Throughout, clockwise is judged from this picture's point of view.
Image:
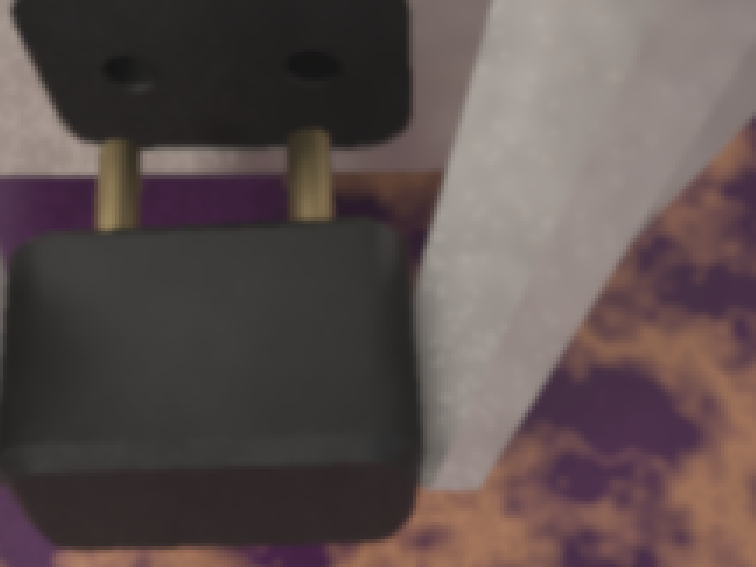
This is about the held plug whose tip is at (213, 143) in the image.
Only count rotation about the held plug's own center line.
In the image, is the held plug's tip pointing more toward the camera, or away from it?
Away
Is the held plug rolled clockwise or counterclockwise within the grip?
Counterclockwise
